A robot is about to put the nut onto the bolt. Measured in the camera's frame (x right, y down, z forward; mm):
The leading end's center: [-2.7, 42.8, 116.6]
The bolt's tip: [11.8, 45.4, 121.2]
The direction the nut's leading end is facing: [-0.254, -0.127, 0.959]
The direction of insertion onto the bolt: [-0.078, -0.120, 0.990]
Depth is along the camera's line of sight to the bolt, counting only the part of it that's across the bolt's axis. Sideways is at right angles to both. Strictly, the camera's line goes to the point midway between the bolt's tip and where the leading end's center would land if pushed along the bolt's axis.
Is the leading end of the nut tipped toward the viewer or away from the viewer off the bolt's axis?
toward

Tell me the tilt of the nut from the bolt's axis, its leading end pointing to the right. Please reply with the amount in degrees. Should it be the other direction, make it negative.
-9.9

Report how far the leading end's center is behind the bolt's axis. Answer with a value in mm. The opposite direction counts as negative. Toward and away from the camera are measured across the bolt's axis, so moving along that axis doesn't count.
-6

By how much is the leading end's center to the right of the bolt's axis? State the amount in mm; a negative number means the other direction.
-14
